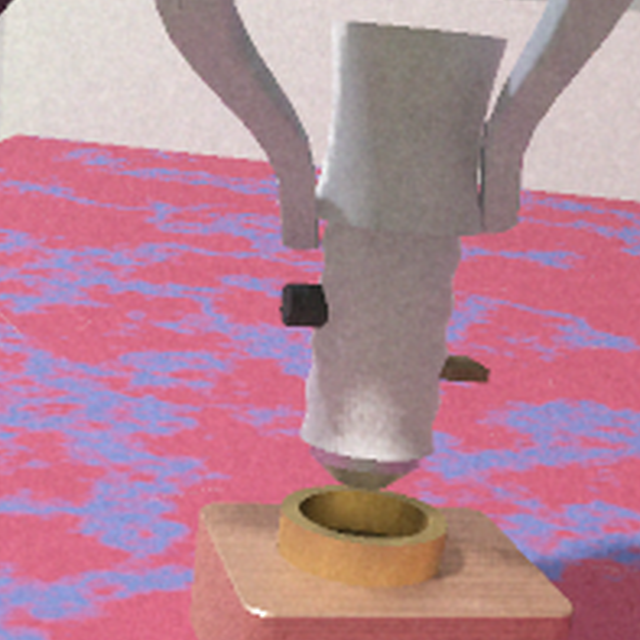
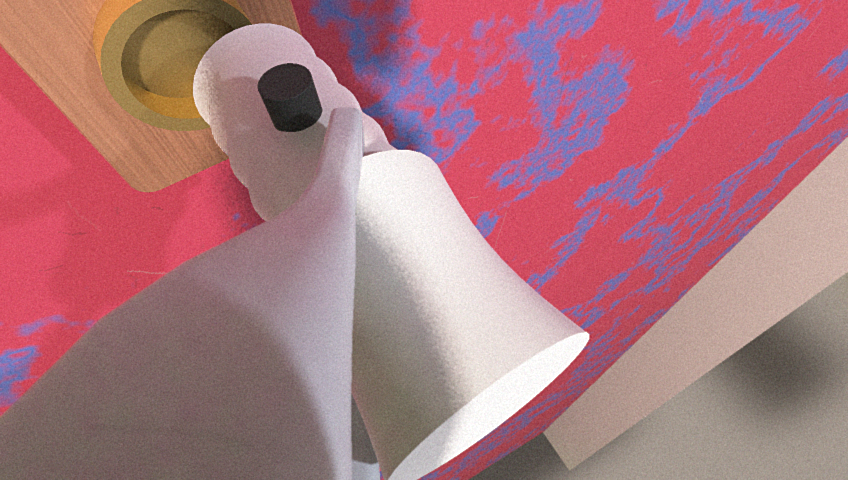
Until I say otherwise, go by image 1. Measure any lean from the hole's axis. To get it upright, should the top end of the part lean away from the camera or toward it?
toward
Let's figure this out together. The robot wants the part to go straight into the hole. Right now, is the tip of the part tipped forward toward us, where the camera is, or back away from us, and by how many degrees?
Forward toward us, 3 degrees.
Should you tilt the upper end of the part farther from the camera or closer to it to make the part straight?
closer
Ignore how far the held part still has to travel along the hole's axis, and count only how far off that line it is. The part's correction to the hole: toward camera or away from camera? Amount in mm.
Toward camera, 11 mm.
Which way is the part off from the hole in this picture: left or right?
left
